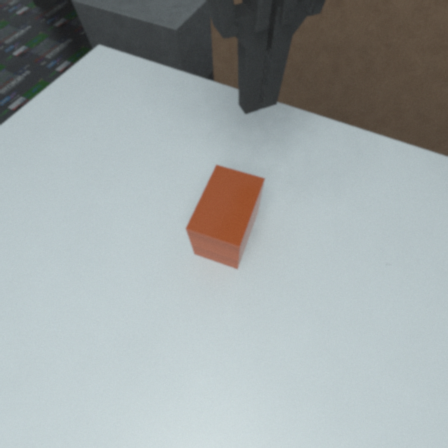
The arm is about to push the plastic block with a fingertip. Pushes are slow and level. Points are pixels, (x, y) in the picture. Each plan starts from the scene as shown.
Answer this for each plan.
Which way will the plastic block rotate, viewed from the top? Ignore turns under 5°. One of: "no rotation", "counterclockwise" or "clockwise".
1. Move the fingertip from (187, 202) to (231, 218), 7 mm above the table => clockwise
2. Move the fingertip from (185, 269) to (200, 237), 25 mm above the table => clockwise
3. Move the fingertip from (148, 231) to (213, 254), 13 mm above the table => counterclockwise
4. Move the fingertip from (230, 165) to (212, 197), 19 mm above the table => counterclockwise
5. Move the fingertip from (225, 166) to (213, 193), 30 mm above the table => counterclockwise
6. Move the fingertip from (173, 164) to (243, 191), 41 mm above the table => clockwise
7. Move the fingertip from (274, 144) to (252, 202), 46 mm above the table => clockwise
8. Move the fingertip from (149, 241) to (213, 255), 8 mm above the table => counterclockwise
